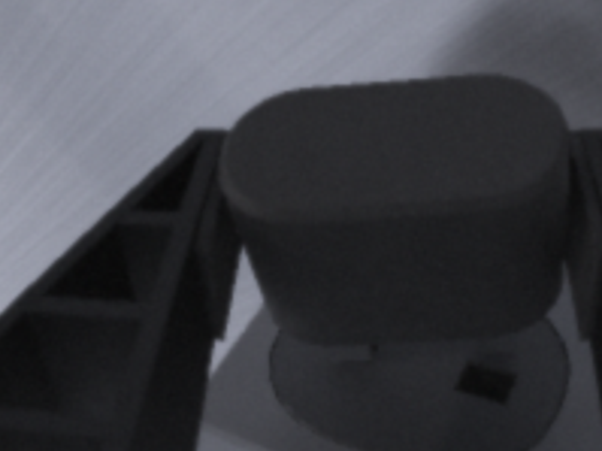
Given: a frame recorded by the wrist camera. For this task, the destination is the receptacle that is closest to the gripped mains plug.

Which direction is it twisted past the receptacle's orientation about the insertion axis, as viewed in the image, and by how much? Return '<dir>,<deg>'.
counterclockwise,24
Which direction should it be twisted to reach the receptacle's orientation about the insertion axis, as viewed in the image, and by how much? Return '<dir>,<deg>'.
clockwise,24
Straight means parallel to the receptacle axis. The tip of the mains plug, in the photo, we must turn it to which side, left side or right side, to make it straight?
left
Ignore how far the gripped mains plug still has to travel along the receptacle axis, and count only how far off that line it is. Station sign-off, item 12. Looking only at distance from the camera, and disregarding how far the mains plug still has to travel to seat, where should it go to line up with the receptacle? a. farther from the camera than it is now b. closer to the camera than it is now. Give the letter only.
b
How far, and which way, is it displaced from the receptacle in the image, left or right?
1 mm right
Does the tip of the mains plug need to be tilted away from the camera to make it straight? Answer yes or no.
no
